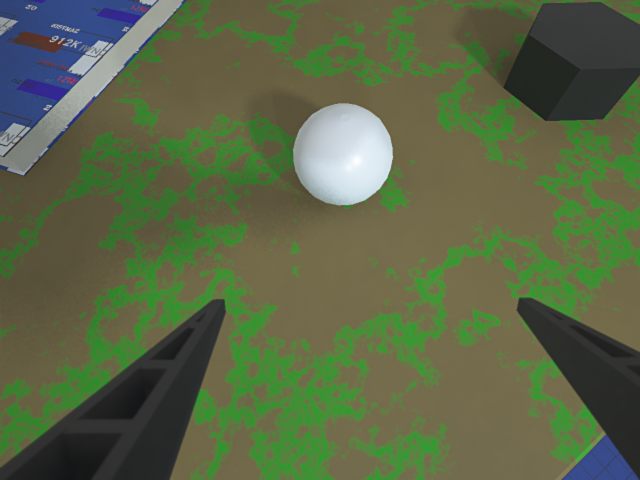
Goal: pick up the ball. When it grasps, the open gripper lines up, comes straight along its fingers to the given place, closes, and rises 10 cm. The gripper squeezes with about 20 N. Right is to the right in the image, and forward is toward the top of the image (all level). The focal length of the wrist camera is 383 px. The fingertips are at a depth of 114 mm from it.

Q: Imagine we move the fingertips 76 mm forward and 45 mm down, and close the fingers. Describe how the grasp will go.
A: A finger catches its edge, and pushes it aside.
